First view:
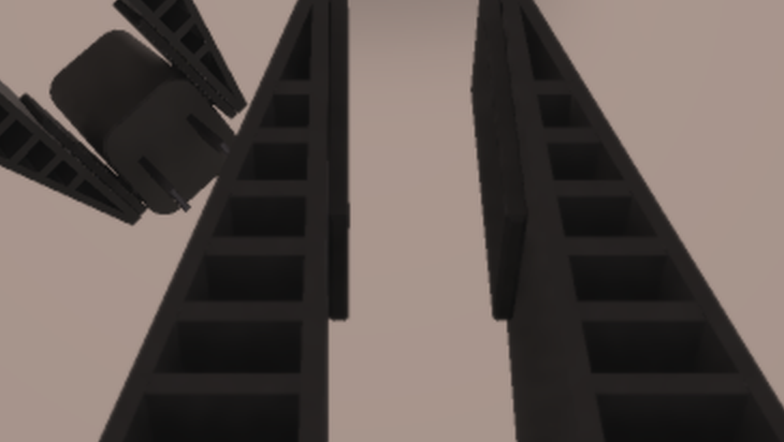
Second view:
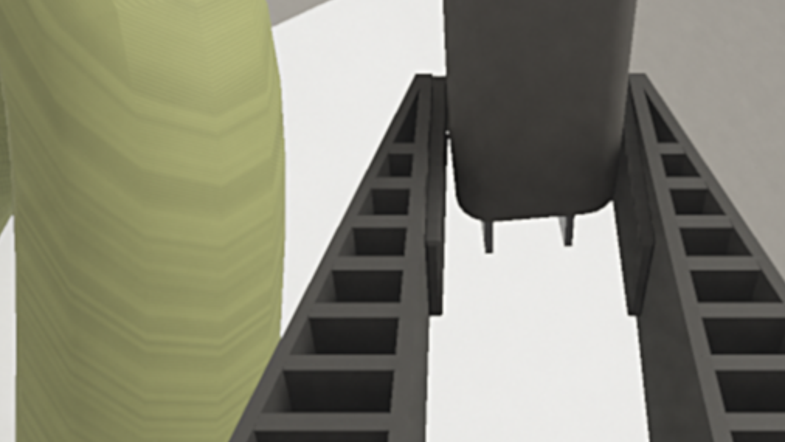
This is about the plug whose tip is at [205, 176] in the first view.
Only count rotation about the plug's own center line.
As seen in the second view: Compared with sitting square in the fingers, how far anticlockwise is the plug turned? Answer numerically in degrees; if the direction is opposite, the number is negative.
6
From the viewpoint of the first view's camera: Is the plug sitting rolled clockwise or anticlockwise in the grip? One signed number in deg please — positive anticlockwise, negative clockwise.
-6
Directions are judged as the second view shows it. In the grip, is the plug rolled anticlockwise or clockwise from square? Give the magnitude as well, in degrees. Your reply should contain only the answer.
6° anticlockwise
